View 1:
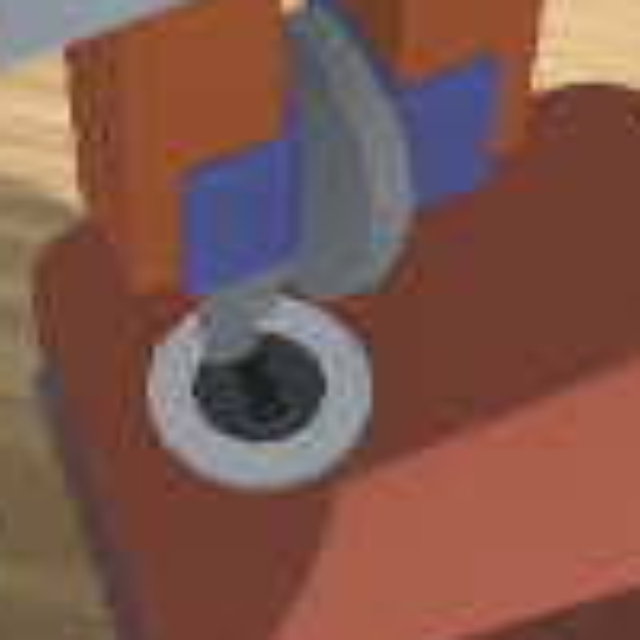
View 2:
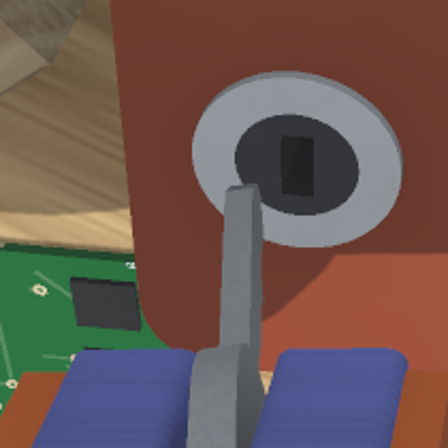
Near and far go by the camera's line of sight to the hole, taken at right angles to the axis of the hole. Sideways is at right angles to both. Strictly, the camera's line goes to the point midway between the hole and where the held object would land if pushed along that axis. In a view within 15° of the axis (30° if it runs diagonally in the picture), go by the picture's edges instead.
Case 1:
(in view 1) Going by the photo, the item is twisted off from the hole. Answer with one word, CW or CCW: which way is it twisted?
CCW
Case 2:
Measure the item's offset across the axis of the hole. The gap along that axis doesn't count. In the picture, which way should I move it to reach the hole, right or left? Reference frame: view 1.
right
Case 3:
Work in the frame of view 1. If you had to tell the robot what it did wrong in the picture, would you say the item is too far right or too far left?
I'd say it's too far left.
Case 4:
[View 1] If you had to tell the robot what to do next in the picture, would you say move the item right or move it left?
I'd say move it right.
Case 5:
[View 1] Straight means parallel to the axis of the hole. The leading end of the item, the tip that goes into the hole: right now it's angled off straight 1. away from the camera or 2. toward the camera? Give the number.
1
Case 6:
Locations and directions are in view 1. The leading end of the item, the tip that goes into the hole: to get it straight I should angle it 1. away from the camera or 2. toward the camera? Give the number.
2
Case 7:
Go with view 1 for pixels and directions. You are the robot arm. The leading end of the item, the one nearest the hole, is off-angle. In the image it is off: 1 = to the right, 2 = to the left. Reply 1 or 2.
2
